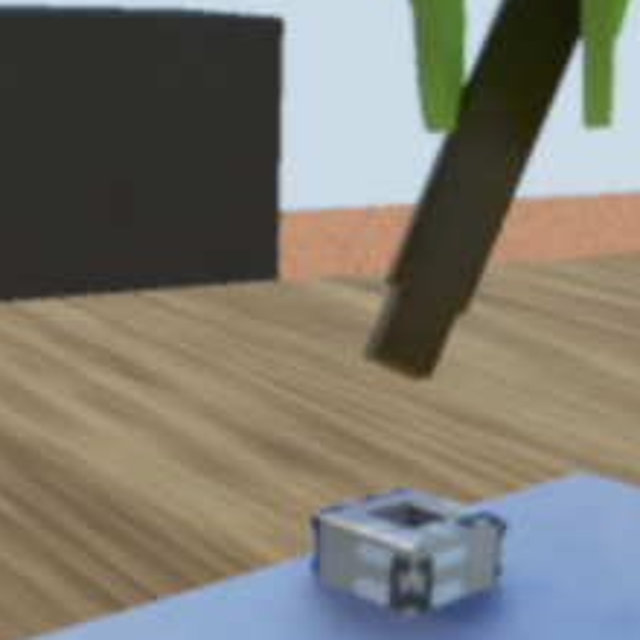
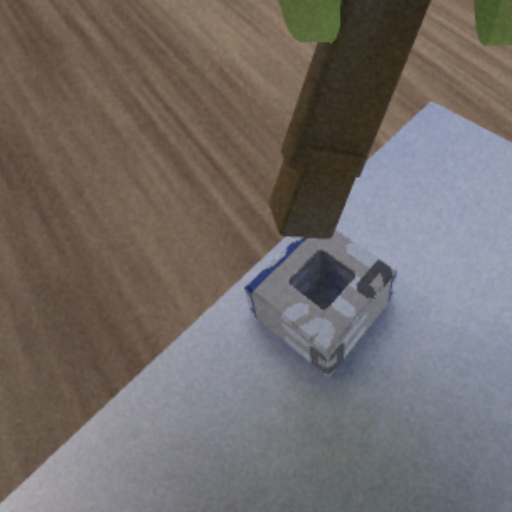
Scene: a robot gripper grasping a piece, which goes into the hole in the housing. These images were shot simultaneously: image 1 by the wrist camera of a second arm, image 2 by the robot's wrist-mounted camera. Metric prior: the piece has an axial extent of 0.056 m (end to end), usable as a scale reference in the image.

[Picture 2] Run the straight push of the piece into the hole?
No. Swing the piece's back end 21° to the left and 20° nearer to the camera, pivoting on its leading end. Roll it 35° anticlockwise, as seen from its back end. Shift the piece 2.4 mm to the right and 1.9 mm further from the camera. Then slide it straight in.
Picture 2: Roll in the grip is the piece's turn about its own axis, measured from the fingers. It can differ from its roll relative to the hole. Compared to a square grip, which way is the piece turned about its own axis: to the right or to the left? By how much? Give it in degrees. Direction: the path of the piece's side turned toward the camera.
Right, 26°
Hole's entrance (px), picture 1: [409, 514]
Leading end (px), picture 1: [395, 368]
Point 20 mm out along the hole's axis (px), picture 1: [420, 326]
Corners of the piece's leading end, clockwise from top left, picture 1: [360, 356], [376, 353], [432, 379], [414, 381]
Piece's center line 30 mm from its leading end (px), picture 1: [510, 89]
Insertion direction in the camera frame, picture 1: [-0.03, 0.92, 0.40]
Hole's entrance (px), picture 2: [322, 277]
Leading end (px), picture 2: [299, 221]
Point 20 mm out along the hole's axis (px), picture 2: [319, 184]
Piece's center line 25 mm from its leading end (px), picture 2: [377, 12]
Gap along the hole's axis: 16.1 mm
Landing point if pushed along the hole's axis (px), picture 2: [305, 292]
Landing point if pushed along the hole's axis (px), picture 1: [387, 519]
